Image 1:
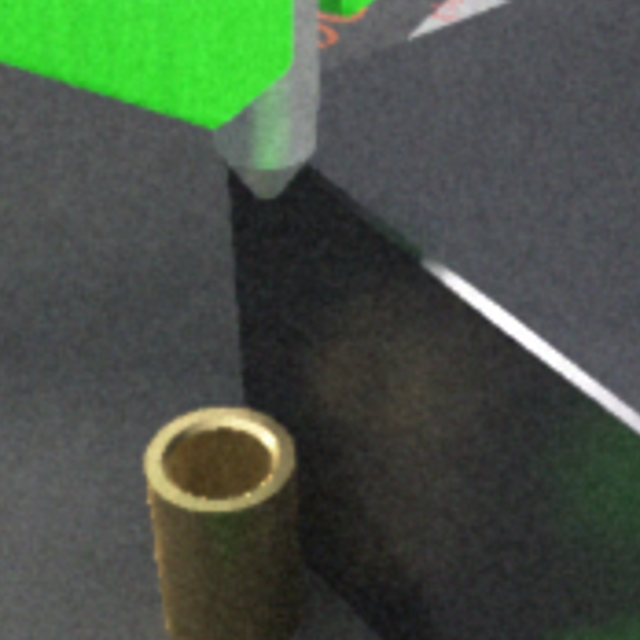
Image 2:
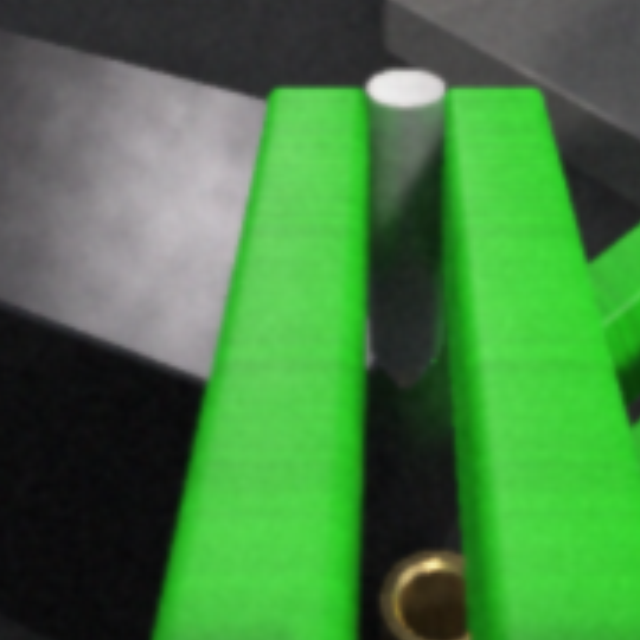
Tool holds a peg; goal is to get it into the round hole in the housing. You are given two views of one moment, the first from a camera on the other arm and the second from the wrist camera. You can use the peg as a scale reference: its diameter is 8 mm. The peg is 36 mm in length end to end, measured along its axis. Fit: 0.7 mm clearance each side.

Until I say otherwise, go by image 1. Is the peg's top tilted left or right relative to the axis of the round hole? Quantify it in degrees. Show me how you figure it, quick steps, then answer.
Tip at (266, 192)
10 mm back along its center line: (265, 83)
If it were straight, that would be at (260, 84)
The difference has a component of 4.5 px right
At about 13.1 px/mm, that's 4.5 / 13.1 = 0.3 mm
Its top leans asin(0.3 / 10) = 2° that way, so its tip points left
Final answer: 2 degrees right

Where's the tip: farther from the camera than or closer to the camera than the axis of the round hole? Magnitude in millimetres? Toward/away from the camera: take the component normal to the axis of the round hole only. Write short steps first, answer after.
Image 1: tip at (266, 192), round hole at (220, 457)
Image 2: tip at (405, 381), round hole at (439, 600)
Let g be the gap along the axis, d the offset away from image 1's camera, and s the offset to the right in image 1
s ≈ 5.4 mm
In image 1 it looks 20.8 mm out along the axis: 0.72 g + 0.69 d - 0.02 s = 20.8
In image 2 it looks 20.0 mm out along the axis: 0.66 g - 0.47 d + 0.58 s = 20.0
Solving: g = 27.0 mm, d = 2.1 mm
Final answer: 2.1 mm farther
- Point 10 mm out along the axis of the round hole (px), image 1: (213, 373)
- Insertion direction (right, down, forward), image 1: [-0.01, 0.78, 0.63]
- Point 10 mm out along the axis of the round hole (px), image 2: (442, 530)
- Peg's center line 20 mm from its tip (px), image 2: (405, 222)
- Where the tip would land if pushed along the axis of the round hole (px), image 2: (397, 574)
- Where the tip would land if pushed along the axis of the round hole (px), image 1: (279, 437)

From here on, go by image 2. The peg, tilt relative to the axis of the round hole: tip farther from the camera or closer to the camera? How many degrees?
1 degree closer
